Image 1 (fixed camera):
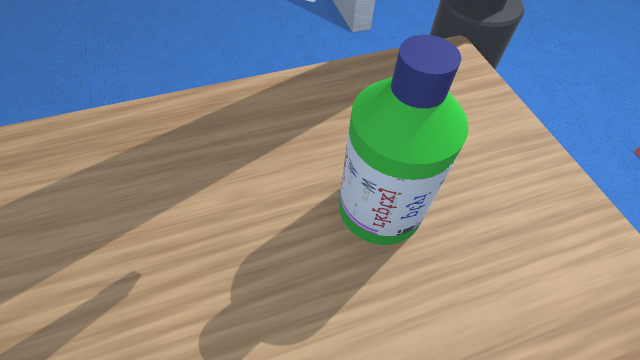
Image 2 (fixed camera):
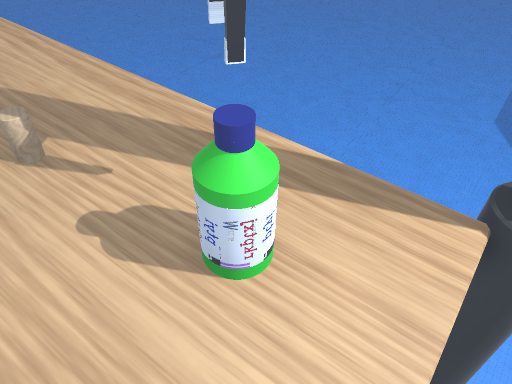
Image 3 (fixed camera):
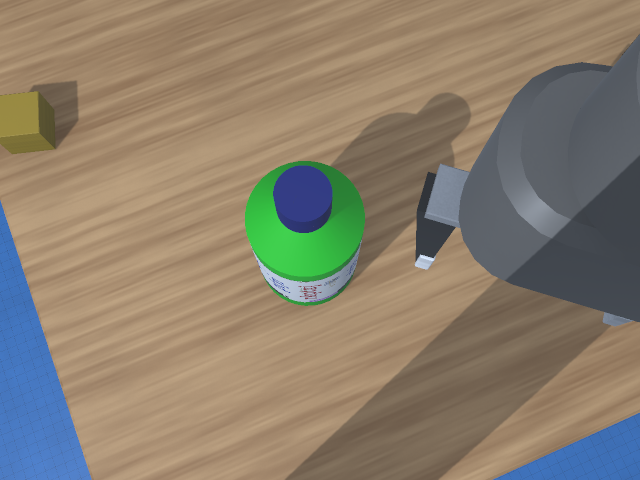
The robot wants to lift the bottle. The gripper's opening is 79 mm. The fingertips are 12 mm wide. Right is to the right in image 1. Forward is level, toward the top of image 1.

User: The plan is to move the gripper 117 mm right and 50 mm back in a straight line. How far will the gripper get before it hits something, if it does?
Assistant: All the way
